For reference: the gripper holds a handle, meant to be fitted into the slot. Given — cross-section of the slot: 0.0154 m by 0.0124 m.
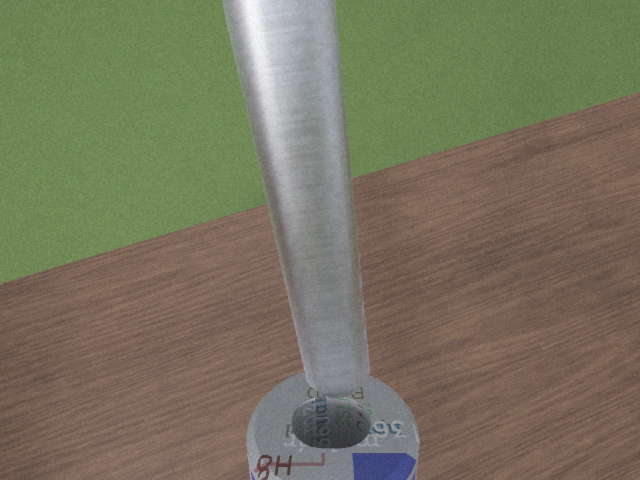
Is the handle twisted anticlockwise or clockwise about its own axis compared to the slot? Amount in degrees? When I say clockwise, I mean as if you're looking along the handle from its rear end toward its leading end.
4° anticlockwise
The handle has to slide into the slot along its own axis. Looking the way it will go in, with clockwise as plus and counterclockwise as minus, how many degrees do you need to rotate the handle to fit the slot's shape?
+4°
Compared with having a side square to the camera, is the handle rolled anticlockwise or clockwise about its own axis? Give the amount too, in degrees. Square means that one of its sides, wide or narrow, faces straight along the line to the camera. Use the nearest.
1° clockwise
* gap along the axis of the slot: 8.3 mm
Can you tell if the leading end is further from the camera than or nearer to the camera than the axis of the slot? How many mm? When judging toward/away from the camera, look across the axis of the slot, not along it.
0.1 mm nearer
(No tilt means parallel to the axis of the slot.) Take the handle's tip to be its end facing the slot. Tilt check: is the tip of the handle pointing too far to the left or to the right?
right
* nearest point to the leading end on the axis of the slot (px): (330, 384)
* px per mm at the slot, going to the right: 5.1
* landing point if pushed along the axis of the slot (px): (340, 420)
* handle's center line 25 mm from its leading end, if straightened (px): (339, 259)
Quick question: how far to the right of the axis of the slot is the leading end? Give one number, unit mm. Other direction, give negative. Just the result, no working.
+1.8
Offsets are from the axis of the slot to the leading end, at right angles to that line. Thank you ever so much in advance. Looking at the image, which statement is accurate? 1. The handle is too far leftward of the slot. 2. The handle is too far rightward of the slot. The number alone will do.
2
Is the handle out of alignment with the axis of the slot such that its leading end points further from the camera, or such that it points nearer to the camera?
further
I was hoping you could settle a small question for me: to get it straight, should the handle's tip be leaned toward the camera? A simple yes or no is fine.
Yes
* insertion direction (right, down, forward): [0.02, 0.95, 0.30]
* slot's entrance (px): (331, 420)
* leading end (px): (340, 385)
